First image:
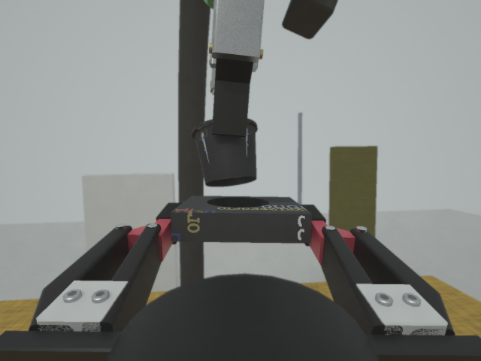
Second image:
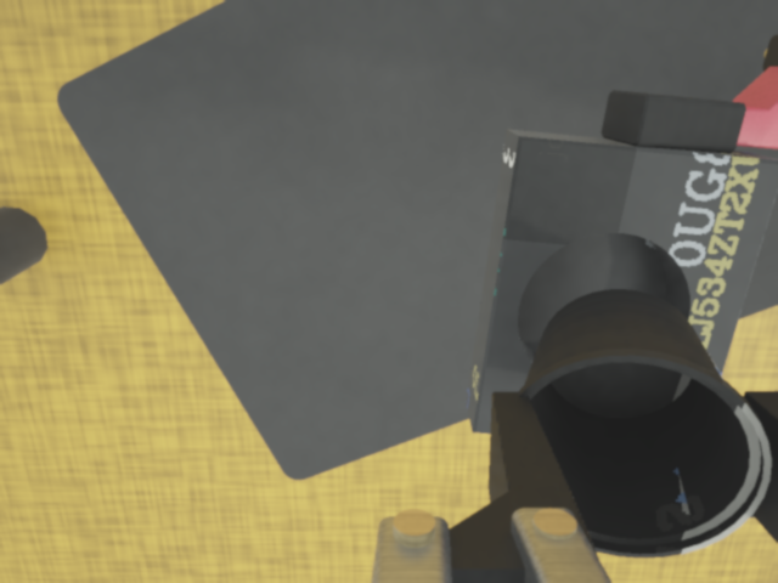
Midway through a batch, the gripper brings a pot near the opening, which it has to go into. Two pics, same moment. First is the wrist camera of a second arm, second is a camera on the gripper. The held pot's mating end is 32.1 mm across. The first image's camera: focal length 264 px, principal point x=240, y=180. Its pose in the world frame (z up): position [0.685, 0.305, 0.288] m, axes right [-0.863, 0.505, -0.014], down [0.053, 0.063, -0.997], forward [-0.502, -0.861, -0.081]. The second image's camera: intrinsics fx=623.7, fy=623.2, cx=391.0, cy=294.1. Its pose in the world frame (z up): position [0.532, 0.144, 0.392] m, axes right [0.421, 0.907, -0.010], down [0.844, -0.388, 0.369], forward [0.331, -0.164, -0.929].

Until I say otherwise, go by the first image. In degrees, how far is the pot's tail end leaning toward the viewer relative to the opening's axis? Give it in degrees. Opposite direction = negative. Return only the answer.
-15

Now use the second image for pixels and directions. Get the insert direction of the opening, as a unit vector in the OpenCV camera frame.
[0.01, -0.34, 0.94]

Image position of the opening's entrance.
x=603, y=315

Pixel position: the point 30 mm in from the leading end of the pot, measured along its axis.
x=624, y=449

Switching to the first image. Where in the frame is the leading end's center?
x=231, y=182

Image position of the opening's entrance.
x=238, y=201

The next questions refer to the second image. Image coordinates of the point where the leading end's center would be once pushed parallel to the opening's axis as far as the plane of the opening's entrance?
x=598, y=333

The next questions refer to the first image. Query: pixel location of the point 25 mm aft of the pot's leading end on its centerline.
x=226, y=143

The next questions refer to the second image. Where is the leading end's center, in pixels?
x=616, y=357

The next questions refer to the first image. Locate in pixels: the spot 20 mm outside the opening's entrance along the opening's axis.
x=238, y=169

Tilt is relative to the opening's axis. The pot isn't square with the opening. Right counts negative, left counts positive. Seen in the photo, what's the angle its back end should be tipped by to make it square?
-8°

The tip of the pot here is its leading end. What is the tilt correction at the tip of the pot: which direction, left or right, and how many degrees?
Left, 8°

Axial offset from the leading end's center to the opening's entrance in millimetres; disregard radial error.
12.3 mm

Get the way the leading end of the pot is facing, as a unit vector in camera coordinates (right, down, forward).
[0.13, 0.98, -0.17]

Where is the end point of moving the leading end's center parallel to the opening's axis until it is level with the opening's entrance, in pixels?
x=230, y=201

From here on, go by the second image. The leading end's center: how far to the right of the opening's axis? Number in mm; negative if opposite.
-0.5

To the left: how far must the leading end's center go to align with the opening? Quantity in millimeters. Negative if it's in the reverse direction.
-0.5

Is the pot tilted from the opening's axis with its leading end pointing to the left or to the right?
right

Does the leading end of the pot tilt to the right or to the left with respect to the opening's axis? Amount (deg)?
right, 15°
